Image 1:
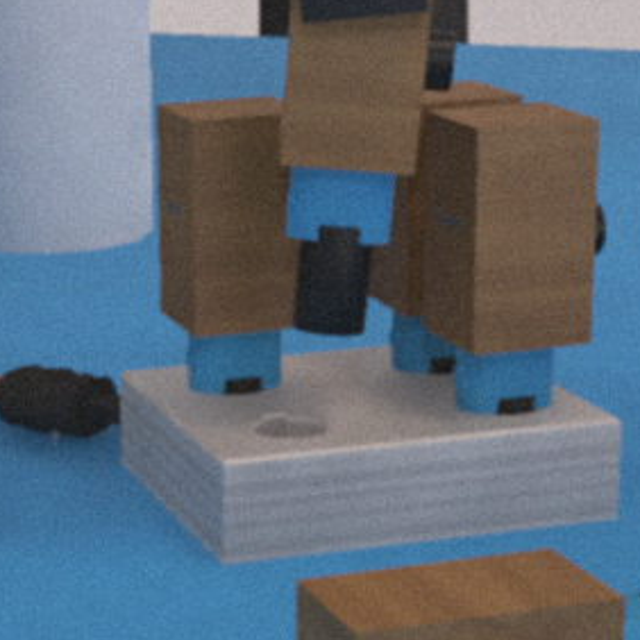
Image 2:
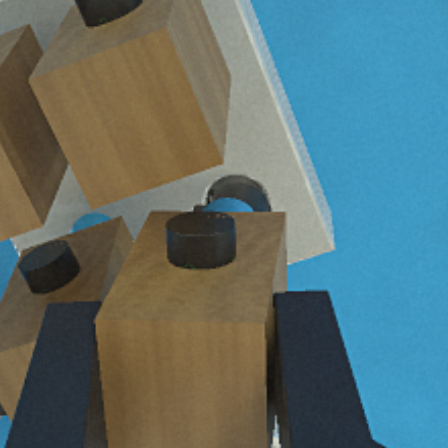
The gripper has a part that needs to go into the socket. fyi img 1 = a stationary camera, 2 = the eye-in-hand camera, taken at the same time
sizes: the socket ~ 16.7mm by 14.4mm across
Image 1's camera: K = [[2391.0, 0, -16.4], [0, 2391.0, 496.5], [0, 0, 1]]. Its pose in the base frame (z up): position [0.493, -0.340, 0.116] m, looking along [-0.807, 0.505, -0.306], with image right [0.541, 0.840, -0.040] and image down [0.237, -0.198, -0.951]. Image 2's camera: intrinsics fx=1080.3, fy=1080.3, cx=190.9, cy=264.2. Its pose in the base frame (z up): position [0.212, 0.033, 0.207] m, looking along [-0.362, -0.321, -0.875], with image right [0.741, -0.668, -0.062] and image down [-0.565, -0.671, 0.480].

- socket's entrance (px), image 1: (289, 427)
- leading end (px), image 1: (328, 330)
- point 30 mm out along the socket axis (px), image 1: (289, 280)
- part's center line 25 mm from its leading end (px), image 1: (340, 203)
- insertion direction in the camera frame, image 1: [0.04, 0.95, 0.31]
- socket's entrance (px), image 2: (235, 204)
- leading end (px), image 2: (239, 212)
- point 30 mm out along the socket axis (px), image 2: (232, 266)
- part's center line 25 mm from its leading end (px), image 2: (225, 259)
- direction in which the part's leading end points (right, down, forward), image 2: [0.15, -0.40, 0.91]
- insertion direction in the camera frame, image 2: [0.06, -0.48, 0.87]
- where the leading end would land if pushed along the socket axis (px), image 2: (241, 174)
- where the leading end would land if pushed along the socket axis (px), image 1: (327, 428)
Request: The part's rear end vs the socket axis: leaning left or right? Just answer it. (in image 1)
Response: right
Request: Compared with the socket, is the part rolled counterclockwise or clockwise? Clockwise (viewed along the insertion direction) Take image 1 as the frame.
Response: clockwise
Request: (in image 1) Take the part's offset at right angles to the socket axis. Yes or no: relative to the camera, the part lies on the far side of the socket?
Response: No
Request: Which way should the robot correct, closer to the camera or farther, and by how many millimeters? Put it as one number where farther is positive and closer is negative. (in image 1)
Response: +1 mm
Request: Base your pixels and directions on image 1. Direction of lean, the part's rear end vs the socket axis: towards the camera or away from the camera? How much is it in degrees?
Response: 5° away
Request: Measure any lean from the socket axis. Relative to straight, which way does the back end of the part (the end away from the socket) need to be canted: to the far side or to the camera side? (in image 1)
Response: Camera side
